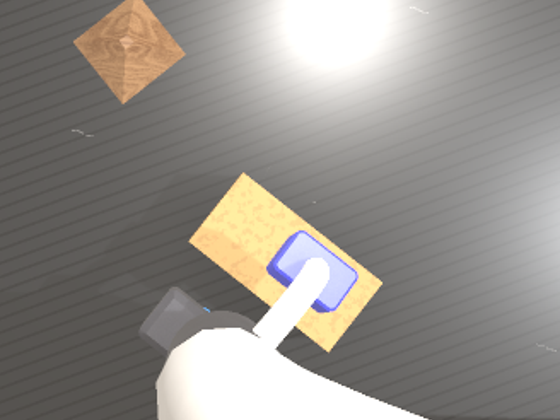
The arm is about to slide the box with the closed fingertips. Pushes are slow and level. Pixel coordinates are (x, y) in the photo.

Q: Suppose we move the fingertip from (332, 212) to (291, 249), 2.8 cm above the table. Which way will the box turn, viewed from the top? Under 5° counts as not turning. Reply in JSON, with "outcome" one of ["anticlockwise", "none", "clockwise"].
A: {"outcome": "none"}
